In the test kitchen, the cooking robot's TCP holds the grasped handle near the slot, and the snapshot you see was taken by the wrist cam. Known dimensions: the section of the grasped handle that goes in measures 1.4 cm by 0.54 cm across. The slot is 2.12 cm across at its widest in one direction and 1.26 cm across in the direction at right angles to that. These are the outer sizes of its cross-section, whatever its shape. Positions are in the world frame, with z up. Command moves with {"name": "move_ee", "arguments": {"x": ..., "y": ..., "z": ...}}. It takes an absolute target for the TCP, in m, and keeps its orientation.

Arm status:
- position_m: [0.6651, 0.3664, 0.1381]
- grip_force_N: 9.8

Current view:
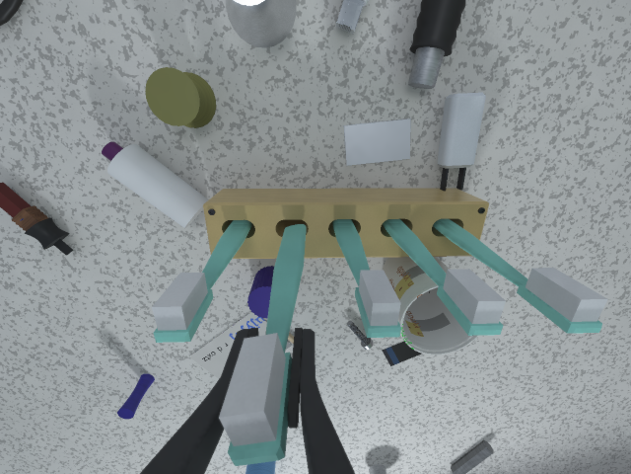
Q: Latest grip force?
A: 9.8 N

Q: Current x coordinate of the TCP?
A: 0.6651

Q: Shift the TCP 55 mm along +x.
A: {"name": "move_ee", "arguments": {"x": 0.7201, "y": 0.3664, "z": 0.1381}}
